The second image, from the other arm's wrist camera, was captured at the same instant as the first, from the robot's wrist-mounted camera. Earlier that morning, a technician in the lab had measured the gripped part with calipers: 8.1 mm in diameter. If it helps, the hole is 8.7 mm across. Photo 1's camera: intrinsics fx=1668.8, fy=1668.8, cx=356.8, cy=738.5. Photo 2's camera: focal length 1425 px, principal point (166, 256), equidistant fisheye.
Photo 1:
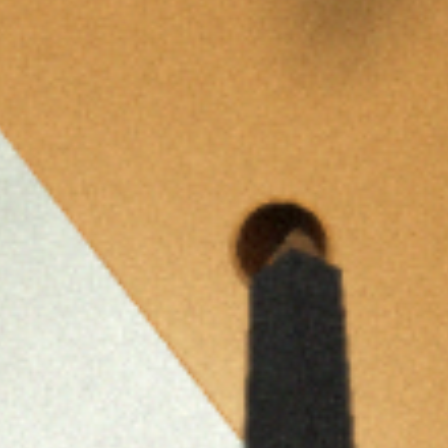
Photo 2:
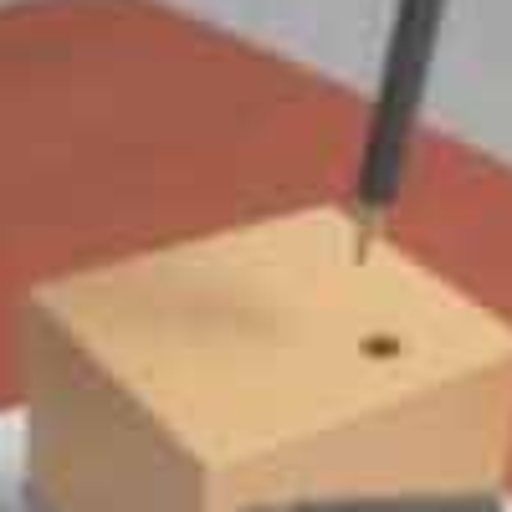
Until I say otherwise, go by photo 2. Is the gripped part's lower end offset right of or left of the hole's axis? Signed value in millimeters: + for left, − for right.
+6
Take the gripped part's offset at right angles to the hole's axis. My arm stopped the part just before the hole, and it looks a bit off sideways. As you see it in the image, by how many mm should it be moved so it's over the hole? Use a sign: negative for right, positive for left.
-6 mm
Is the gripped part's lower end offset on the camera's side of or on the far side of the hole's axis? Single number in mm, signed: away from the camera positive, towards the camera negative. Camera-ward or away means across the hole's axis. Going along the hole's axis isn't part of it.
0
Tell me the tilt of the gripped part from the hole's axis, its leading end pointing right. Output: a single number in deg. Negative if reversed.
-6
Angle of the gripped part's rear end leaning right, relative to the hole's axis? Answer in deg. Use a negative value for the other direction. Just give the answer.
+6
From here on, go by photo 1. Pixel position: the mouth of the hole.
(282, 249)
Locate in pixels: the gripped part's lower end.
(297, 233)
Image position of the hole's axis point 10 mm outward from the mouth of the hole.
(284, 279)
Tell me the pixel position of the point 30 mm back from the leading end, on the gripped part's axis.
(299, 386)
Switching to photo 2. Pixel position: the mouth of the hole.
(378, 344)
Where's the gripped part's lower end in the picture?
(358, 264)
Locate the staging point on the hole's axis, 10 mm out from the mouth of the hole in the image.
(385, 298)
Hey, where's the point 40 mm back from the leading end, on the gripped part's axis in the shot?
(407, 64)
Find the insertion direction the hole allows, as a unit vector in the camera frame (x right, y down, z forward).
[-0.05, 0.87, 0.50]
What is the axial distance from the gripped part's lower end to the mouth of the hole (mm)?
16 mm
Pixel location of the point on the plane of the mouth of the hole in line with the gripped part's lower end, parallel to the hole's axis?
(348, 339)
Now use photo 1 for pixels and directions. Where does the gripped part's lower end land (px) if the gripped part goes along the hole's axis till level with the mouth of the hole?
(293, 188)
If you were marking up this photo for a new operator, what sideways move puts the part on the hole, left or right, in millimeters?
Left, 1 mm
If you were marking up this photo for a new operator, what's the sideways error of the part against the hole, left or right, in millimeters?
Right, 1 mm
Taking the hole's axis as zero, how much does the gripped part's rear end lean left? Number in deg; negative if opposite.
+1
